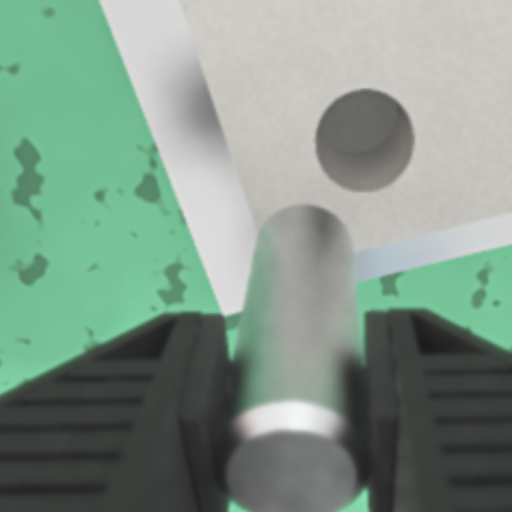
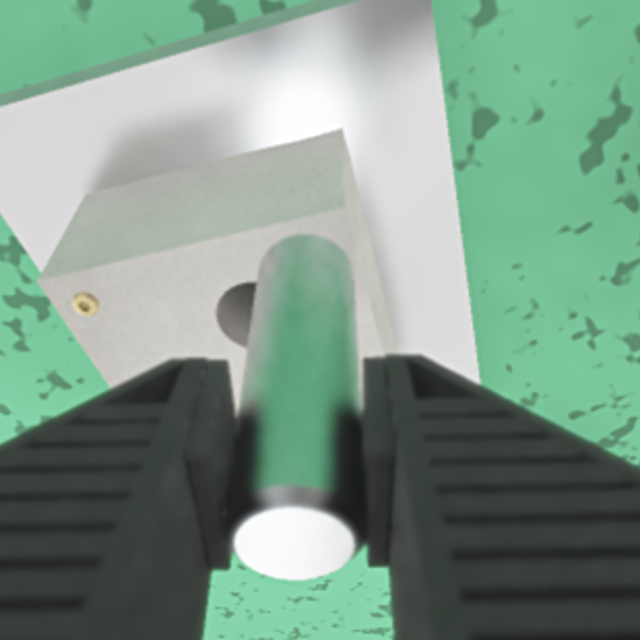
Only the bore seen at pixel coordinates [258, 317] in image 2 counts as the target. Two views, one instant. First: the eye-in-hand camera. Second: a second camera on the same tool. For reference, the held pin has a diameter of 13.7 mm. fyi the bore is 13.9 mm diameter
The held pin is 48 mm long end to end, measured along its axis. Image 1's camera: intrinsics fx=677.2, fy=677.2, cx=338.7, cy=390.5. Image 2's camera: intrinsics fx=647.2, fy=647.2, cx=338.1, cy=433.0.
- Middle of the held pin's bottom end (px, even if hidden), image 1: (304, 247)
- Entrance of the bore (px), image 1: (364, 142)
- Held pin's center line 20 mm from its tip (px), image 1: (300, 317)
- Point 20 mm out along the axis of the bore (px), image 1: (375, 184)
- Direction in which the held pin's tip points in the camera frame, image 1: [-0.02, -0.58, 0.82]
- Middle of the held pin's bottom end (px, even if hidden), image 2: (306, 273)
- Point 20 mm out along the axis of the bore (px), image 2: (246, 401)
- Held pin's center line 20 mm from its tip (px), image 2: (302, 359)
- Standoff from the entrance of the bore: 6.5 mm
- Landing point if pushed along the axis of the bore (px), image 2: (308, 249)
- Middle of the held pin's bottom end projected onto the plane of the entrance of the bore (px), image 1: (305, 231)
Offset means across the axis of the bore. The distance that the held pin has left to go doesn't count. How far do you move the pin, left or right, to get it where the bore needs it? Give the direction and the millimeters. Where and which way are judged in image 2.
6.7 mm left
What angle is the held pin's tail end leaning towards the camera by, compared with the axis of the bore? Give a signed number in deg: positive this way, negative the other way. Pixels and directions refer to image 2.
2
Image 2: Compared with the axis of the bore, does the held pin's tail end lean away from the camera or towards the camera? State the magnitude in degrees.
2° towards
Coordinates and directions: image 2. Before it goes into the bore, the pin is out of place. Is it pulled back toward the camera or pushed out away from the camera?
Pulled back
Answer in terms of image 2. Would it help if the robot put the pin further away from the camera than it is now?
Yes
